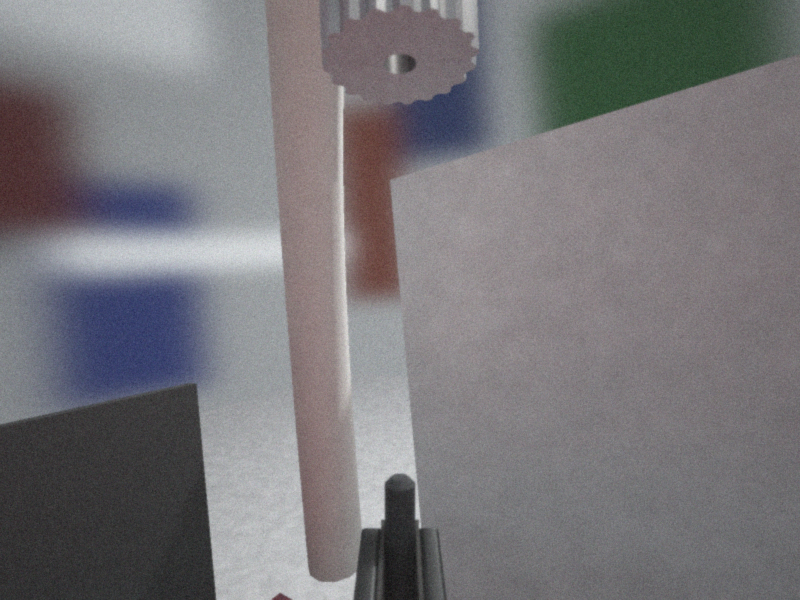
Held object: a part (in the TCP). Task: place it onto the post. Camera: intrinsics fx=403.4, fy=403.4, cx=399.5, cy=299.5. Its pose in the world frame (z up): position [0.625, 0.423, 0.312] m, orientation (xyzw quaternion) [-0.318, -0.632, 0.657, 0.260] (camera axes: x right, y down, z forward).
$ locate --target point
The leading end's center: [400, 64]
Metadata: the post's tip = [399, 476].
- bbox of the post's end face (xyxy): [391, 473, 408, 480]
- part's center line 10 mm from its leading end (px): [397, 7]
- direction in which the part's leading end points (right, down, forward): [0.04, 1.00, -0.03]
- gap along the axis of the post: 70.4 mm
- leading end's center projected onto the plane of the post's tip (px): [400, 476]
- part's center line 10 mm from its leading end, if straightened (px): [400, 6]

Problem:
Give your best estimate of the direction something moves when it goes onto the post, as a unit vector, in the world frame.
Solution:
[0.07, -0.06, -1.00]

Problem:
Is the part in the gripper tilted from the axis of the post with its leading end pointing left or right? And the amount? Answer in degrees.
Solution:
2° right

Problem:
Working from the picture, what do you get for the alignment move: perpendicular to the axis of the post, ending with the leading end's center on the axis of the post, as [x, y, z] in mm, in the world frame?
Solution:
[0.0, 0.0, 0.0]

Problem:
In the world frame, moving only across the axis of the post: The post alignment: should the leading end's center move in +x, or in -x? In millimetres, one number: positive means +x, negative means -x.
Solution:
0.0

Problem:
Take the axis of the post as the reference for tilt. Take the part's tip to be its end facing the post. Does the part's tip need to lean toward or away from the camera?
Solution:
It needs to lean away from the camera.

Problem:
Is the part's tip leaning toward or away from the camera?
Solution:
It's leaning toward the camera.
